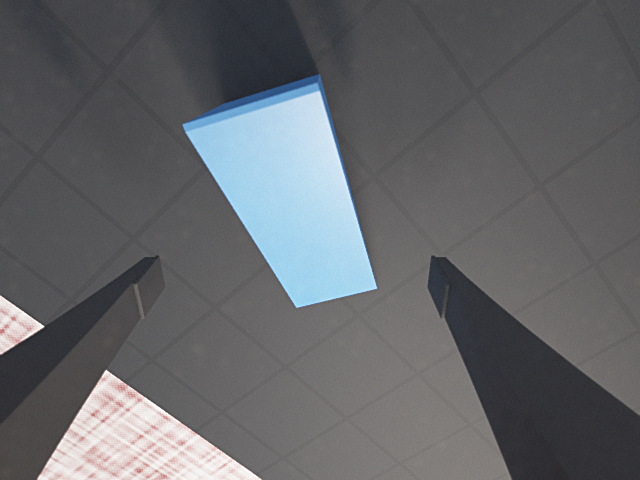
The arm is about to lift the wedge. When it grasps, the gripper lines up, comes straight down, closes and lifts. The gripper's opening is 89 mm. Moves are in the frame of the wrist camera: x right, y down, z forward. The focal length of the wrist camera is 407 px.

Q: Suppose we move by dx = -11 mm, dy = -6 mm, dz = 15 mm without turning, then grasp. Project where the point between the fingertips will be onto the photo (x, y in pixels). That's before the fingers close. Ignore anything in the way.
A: (267, 252)

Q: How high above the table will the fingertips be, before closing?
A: 20 mm

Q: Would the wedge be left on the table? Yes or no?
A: Yes
